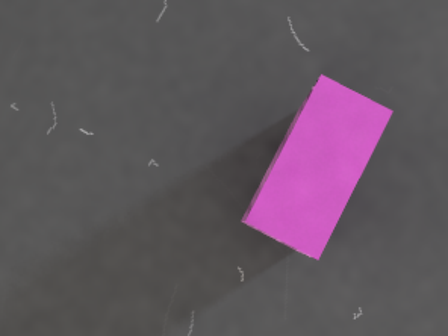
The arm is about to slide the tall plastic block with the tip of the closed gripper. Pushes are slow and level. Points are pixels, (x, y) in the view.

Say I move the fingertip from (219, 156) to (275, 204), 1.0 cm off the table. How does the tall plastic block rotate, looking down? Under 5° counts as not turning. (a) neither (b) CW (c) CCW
c
